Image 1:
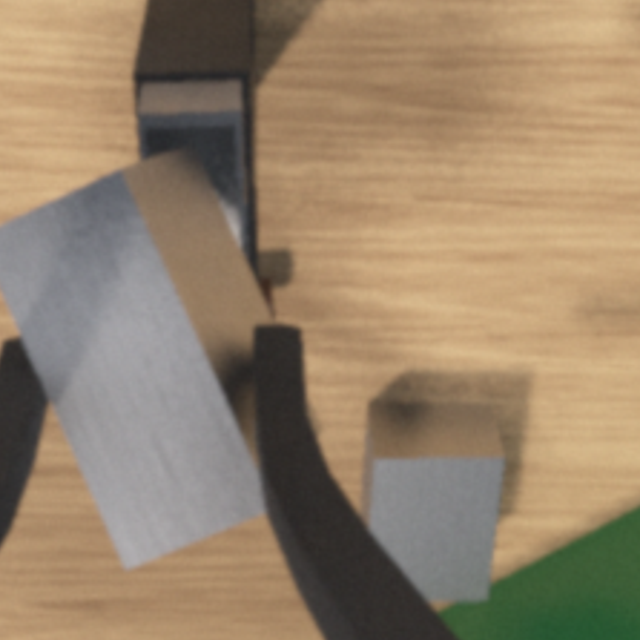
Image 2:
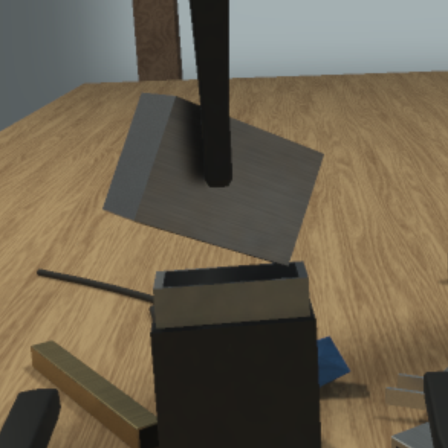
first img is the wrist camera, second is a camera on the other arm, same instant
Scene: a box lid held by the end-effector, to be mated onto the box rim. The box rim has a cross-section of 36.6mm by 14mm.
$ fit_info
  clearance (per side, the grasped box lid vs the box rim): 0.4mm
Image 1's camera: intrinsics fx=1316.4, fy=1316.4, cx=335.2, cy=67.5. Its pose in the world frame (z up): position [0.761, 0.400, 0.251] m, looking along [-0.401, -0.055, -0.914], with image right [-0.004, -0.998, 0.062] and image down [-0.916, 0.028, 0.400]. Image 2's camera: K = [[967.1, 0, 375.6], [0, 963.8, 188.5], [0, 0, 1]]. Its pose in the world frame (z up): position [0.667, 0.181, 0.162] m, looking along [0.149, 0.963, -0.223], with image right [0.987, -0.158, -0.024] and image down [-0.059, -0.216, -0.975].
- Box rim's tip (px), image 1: (196, 229)
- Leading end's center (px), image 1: (195, 313)
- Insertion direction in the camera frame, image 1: [-0.06, -0.40, 0.91]
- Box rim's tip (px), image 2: (231, 274)
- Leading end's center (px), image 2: (196, 239)
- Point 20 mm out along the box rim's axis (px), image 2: (226, 195)
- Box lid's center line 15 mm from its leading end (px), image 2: (216, 180)
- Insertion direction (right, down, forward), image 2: [0.02, 0.97, 0.22]
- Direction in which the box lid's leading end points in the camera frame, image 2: [-0.30, 0.95, -0.08]
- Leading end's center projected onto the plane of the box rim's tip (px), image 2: (199, 276)
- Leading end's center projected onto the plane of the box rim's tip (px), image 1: (198, 275)
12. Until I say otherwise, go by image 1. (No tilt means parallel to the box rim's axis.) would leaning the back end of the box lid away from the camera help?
yes
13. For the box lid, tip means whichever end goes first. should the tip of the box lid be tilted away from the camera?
no
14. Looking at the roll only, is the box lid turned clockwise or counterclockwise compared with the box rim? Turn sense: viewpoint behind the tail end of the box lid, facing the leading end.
Counterclockwise
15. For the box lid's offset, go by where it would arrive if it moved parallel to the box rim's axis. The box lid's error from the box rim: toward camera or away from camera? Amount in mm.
Away from camera, 7.6 mm.
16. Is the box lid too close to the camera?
No.
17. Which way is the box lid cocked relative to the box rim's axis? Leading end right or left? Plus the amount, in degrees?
Right, 16°
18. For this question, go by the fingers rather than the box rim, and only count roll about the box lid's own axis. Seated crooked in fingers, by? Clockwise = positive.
-23°
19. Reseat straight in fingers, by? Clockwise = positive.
+23°
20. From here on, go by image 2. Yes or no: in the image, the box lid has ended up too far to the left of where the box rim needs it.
Yes
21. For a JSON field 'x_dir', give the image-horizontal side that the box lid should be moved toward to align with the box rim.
right
